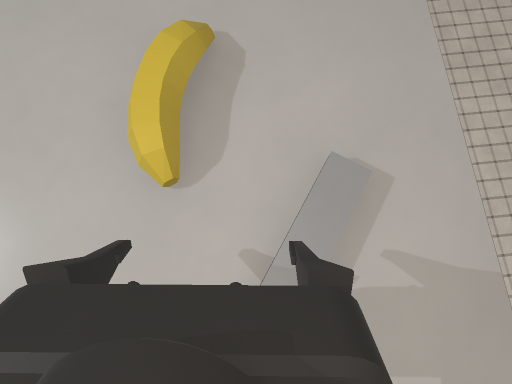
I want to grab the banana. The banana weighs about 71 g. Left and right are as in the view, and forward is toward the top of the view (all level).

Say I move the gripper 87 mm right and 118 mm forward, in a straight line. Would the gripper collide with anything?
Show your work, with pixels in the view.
Path of the gripper's tip: (210, 243) to (364, 41)
Height above the table: 43 mm to 43 mm
Nothing is in the way.
Answer: No.

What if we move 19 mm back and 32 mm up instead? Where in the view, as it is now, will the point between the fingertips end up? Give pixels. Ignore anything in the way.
(195, 288)

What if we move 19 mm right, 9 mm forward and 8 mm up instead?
(246, 223)

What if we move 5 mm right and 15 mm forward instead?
(220, 213)

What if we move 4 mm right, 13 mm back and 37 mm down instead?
(225, 270)
